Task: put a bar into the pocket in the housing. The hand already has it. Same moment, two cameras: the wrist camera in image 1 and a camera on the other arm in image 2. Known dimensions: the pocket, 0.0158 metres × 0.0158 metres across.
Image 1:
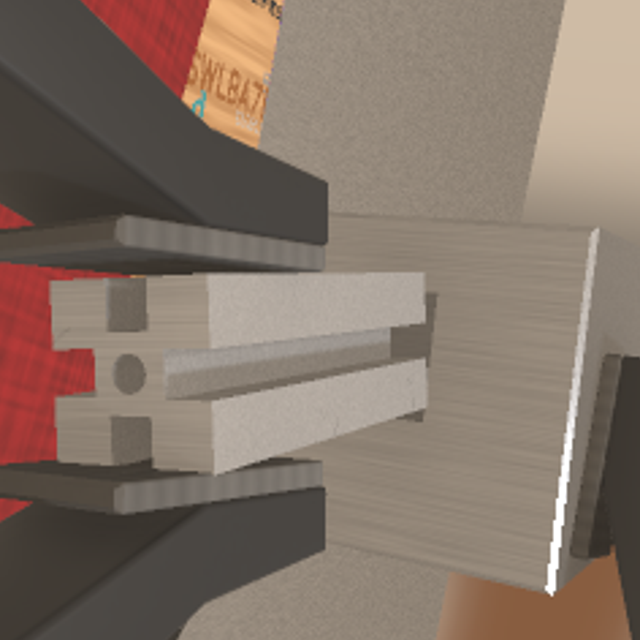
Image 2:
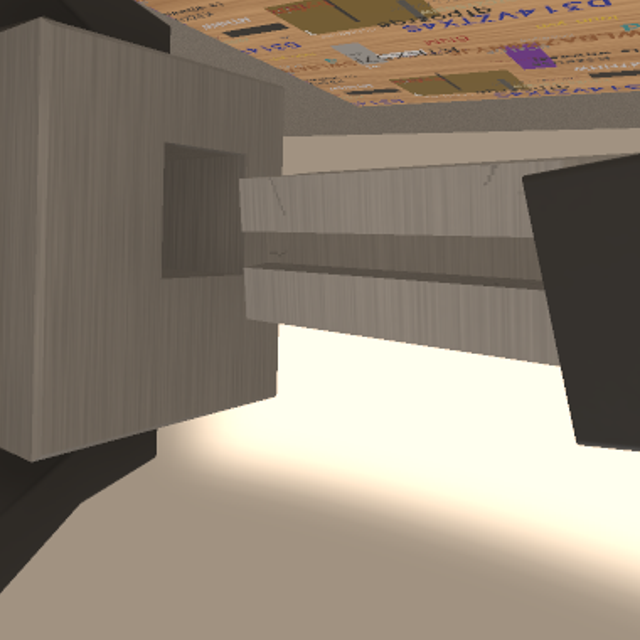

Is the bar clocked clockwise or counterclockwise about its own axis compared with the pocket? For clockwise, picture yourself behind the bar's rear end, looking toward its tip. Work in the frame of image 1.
Counterclockwise
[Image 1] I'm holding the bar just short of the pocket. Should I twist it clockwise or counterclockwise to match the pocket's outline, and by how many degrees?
Clockwise, 7 degrees.
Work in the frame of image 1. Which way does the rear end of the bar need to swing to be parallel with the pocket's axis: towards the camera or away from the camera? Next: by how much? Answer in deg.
0°
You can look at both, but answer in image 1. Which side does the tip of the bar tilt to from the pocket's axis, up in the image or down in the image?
Up
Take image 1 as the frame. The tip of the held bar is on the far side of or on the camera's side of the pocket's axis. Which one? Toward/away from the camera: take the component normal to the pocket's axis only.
Camera's side
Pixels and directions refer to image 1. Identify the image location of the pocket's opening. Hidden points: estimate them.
[369, 350]
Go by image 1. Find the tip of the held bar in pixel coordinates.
[363, 340]
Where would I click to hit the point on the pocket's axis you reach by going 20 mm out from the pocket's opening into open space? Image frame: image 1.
[299, 351]
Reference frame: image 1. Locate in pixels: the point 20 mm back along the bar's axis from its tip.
[284, 352]
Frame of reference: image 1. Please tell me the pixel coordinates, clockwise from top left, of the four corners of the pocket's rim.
[319, 282], [437, 293], [422, 422], [306, 404]
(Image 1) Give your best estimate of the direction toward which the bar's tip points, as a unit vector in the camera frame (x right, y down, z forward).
[0.52, -0.07, 0.85]
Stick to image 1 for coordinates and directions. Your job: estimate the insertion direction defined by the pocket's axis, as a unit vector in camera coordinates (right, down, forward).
[0.51, -0.01, 0.86]
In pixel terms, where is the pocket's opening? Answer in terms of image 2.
[206, 212]
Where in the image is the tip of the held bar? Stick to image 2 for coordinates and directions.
[285, 241]
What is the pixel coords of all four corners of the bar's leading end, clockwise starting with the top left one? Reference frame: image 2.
[238, 178], [321, 171], [326, 295], [246, 318]
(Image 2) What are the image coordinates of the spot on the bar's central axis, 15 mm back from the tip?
[417, 246]
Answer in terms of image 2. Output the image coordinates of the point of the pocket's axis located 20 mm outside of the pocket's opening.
[362, 211]
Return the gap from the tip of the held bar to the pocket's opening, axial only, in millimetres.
10.2
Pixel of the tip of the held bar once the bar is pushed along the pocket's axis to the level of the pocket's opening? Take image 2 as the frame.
[214, 239]
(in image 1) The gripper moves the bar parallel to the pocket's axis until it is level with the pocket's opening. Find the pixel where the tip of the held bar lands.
[395, 341]
